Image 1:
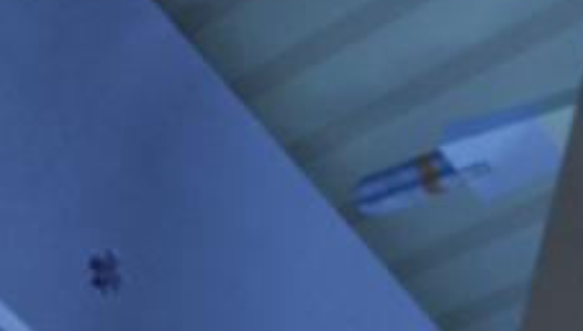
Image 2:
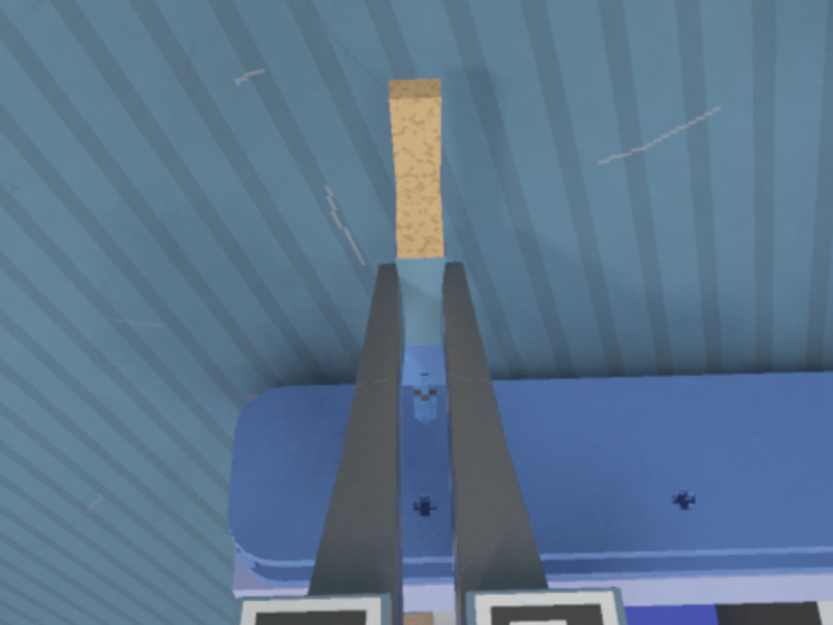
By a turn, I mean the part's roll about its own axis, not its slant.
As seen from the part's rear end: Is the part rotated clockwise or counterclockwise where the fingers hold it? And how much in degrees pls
0 degrees
